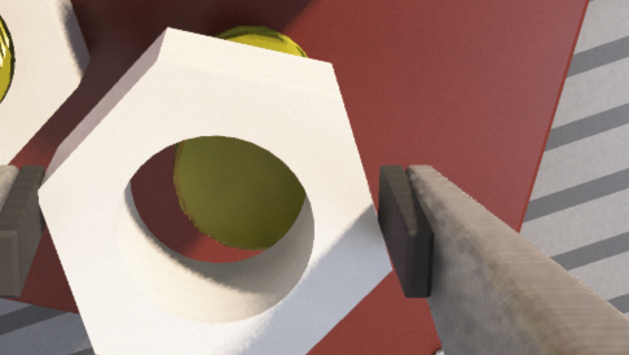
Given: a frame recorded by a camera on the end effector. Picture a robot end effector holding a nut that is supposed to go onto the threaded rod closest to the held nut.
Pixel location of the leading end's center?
(218, 179)
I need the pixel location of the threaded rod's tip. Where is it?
(257, 173)
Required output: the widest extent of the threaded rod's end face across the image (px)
157
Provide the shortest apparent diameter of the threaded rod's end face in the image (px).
149
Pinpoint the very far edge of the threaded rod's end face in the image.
(259, 247)
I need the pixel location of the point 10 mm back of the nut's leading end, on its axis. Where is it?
(216, 208)
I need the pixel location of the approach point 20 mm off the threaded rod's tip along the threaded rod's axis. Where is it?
(262, 234)
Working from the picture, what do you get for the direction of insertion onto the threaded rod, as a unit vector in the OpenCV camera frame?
[0.01, -0.27, 0.96]
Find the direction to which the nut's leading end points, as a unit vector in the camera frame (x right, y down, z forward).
[0.03, -0.27, 0.96]
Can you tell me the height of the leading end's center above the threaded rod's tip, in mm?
2
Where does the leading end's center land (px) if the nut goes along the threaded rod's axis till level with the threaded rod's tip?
(218, 175)
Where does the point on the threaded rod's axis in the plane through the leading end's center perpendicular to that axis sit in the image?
(257, 178)
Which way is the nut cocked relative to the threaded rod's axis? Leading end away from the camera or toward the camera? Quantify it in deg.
0 degrees
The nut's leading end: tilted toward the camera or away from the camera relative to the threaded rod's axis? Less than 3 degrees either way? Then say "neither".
neither
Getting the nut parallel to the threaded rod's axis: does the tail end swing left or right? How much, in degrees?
1 degree right
